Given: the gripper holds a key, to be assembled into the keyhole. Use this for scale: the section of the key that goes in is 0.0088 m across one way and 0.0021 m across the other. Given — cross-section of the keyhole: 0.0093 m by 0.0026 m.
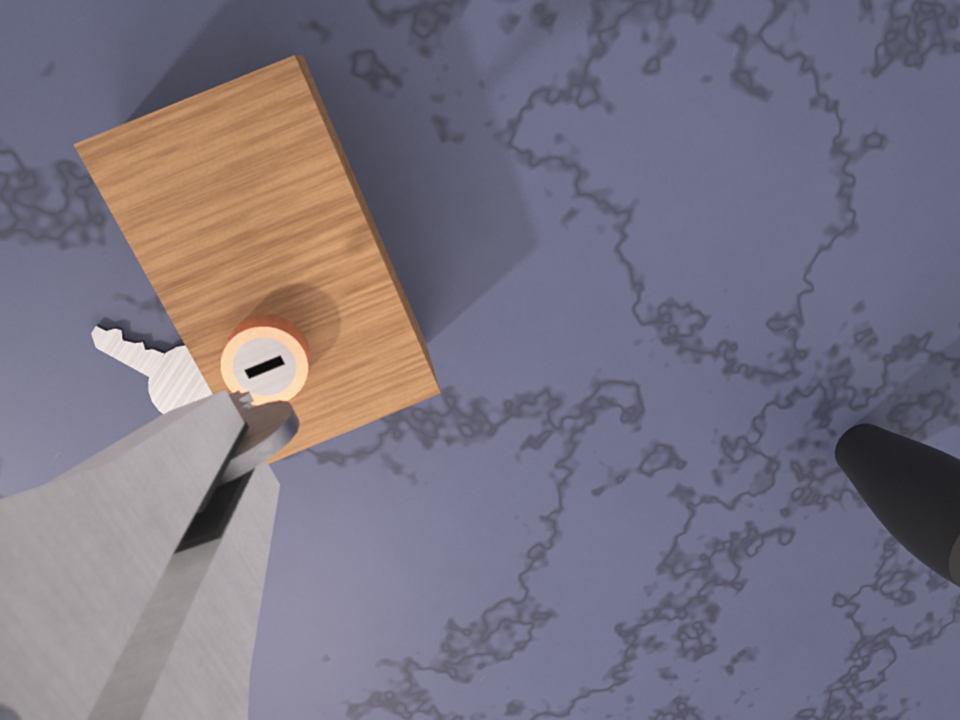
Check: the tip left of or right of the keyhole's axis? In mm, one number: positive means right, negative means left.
-4.3
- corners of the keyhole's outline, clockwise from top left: (243, 369), (280, 354), (285, 364), (248, 379)
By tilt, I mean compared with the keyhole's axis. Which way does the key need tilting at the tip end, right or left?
Right
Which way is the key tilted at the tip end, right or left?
Left
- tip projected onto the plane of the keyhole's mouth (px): (246, 363)
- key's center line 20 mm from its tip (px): (232, 426)
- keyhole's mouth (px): (264, 367)
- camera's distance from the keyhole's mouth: 19.9 cm
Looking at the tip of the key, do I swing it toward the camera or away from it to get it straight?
Toward
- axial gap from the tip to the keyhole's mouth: 20.1 mm
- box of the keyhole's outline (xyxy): [243, 354, 285, 379]
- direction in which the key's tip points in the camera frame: [-0.25, -0.23, 0.94]
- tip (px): (235, 396)
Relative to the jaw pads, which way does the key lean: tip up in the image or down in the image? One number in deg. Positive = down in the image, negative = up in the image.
3
